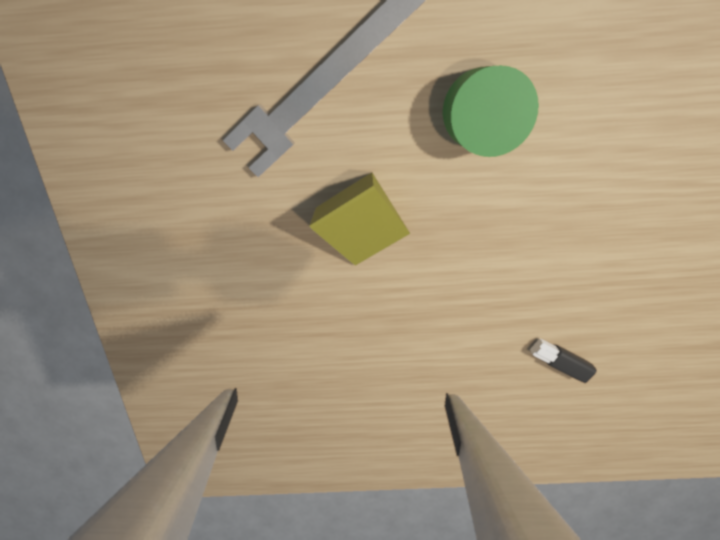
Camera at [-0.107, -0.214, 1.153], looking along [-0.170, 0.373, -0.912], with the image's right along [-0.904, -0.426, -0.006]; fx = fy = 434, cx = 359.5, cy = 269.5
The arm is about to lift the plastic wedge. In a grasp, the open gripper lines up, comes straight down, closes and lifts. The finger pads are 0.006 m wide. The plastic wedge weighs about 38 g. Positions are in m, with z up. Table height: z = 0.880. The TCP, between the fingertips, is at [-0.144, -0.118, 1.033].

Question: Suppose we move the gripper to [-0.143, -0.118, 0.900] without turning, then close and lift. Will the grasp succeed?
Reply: No.
